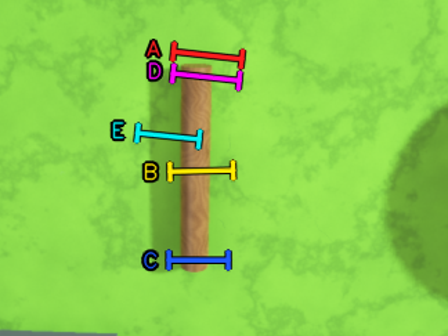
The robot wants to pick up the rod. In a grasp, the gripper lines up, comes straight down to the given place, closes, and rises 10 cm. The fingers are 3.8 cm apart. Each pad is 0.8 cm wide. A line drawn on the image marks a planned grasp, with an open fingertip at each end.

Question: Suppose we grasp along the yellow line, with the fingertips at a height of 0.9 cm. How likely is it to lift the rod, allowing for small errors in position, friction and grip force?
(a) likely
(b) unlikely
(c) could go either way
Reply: a
